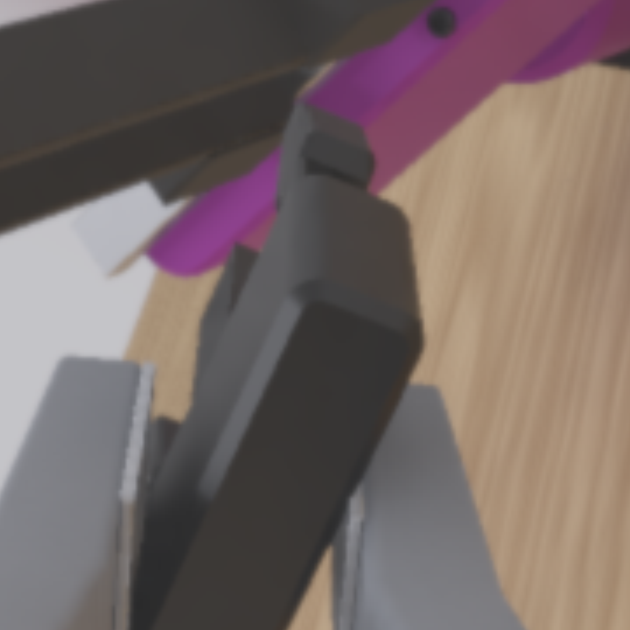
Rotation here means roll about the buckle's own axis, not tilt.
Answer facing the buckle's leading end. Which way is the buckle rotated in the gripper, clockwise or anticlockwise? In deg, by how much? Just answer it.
19° anticlockwise
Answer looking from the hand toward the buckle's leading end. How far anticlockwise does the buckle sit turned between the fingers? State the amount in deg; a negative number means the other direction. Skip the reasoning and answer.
-19
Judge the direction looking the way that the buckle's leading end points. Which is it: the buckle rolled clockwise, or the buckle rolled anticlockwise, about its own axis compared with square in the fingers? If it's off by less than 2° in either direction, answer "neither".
Clockwise
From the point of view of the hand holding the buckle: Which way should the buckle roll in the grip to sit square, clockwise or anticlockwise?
Anticlockwise
